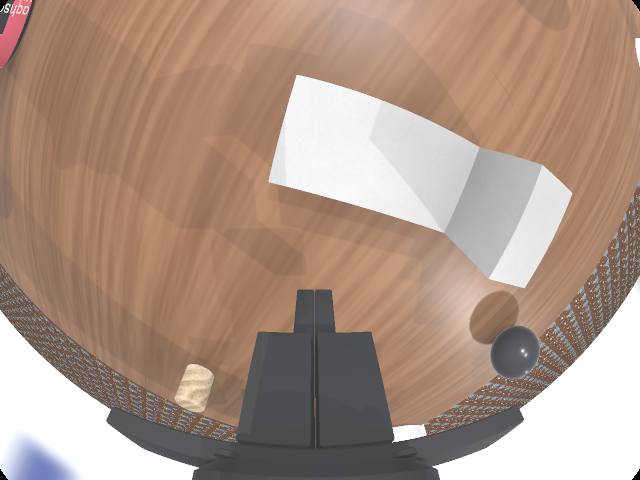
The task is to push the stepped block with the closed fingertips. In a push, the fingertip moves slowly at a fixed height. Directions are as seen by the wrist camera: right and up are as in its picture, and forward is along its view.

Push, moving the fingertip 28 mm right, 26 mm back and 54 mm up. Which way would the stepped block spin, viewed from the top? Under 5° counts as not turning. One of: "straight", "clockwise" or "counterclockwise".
clockwise

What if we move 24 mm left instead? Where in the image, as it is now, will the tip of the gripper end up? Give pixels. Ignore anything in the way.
(260, 295)
